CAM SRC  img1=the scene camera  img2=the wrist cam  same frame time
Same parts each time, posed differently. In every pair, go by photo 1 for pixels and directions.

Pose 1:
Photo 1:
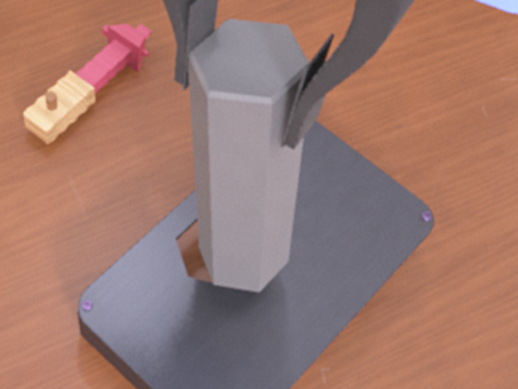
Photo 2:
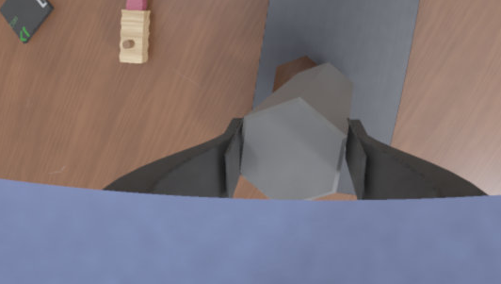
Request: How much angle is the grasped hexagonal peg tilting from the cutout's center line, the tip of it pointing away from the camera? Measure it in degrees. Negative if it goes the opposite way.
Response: -3

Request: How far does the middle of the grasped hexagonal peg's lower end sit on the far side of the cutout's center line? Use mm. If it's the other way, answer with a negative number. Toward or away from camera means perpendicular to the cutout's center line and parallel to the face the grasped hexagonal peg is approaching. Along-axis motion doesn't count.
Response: -6

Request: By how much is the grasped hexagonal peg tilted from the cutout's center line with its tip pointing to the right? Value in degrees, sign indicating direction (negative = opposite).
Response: 8
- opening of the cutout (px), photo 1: (217, 248)
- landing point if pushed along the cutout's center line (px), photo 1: (239, 267)
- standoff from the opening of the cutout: 11 mm

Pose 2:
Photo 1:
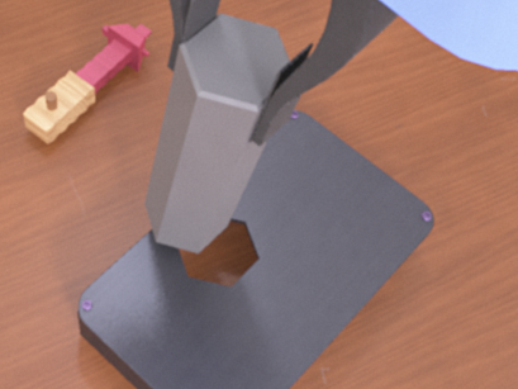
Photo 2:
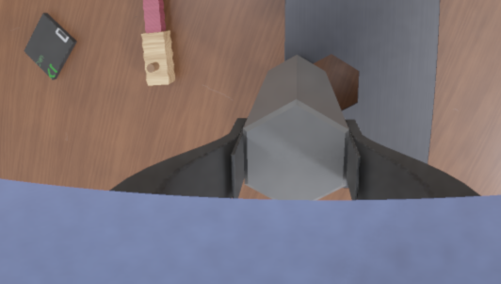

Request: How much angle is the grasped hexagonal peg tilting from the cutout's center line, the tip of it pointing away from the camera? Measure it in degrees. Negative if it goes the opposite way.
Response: 2

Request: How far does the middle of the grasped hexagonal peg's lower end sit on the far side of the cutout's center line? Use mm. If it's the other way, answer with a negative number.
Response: 9

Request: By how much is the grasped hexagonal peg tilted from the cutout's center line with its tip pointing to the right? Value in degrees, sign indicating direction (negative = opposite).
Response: -4
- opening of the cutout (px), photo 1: (217, 248)
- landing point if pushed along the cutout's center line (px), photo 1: (184, 220)
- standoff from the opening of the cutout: 4 mm

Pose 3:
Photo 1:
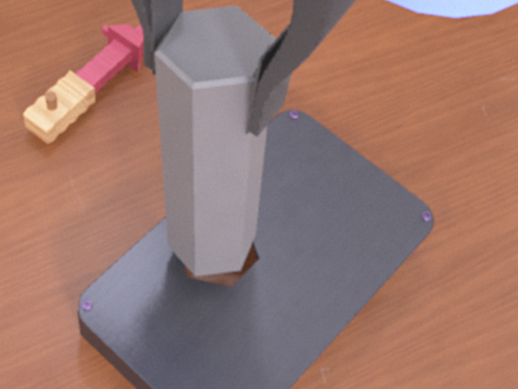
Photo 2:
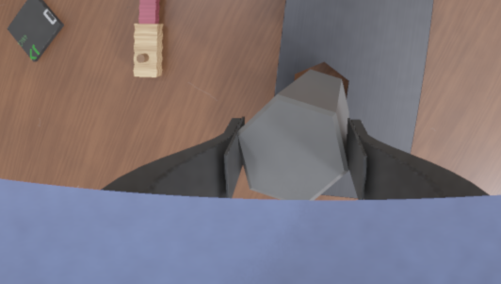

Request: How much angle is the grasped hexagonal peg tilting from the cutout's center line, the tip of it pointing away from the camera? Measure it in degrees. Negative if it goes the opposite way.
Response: -4

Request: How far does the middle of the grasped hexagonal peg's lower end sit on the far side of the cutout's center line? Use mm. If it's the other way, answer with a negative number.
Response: -2

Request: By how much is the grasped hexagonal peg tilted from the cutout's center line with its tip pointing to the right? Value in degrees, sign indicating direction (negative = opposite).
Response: 6
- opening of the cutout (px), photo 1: (217, 248)
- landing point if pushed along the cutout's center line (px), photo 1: (209, 251)
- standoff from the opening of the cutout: 9 mm

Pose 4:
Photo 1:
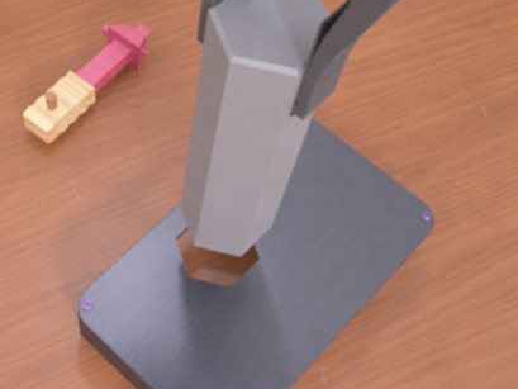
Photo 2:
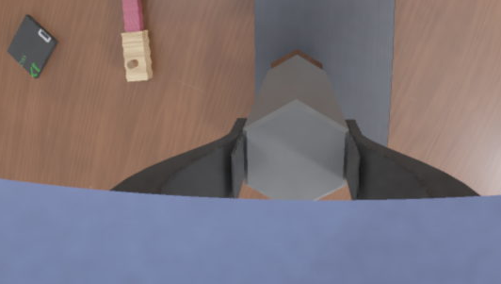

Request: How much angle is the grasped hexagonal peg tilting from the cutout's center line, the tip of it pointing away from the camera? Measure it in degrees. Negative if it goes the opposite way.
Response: 0

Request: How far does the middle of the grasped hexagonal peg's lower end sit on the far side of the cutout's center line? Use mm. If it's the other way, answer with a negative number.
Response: 0

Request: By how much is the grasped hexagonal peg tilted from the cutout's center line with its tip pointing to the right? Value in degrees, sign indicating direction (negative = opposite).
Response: 0
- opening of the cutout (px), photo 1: (217, 248)
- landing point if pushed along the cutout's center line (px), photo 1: (217, 248)
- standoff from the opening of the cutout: 27 mm

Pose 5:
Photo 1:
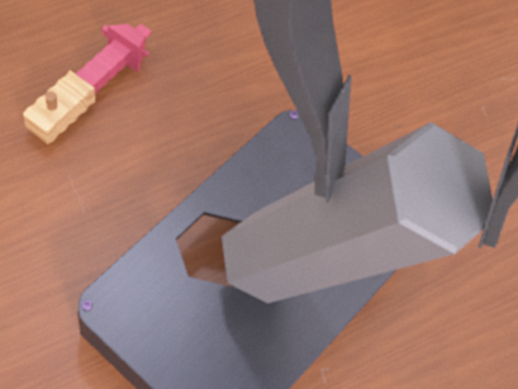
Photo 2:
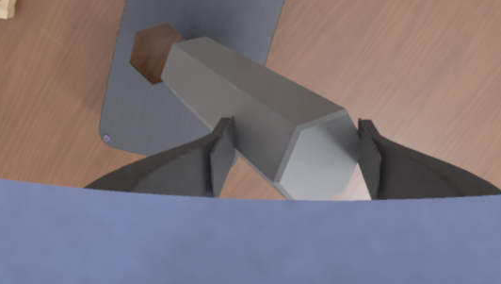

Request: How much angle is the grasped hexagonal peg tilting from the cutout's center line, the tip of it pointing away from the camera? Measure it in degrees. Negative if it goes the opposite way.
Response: 9

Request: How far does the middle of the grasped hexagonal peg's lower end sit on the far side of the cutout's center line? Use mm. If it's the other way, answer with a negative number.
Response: -7

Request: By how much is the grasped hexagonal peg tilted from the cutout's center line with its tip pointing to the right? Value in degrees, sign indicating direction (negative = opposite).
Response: -20
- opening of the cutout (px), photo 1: (217, 248)
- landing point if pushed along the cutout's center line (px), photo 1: (252, 277)
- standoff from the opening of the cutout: 18 mm
